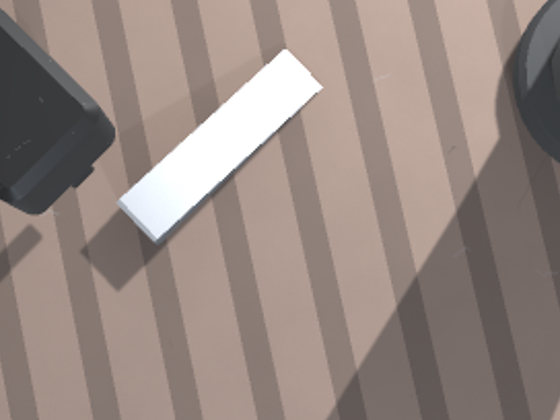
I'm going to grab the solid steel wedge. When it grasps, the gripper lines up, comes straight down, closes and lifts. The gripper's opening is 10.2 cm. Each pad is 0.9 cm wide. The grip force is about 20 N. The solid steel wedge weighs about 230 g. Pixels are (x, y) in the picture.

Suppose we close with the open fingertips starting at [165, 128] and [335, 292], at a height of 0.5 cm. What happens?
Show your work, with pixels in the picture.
Way in: clear.
The fingers overlap it by 1.1 cm from their tips.
Width at the pads: 2.2 cm
Once gripped, the pads press on it head-on.
Weight: about 230 g
Center of mass: [200, 165], 0.1 cm horizontally from the middle of where it's gripped
The pads can hold that.
Answer: It's held firmly, and lifts cleanly.
